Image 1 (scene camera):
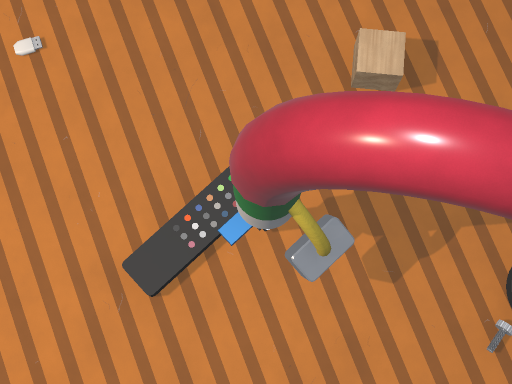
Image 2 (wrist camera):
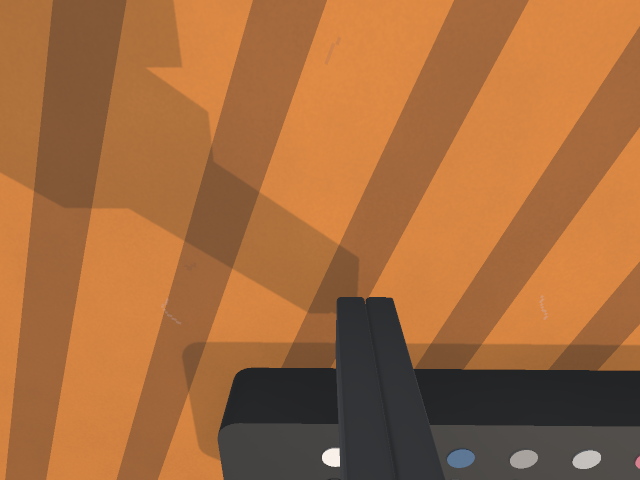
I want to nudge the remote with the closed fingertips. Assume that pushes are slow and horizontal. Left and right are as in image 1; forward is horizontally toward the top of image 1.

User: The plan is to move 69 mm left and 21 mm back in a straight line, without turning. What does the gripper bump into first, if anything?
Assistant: The remote
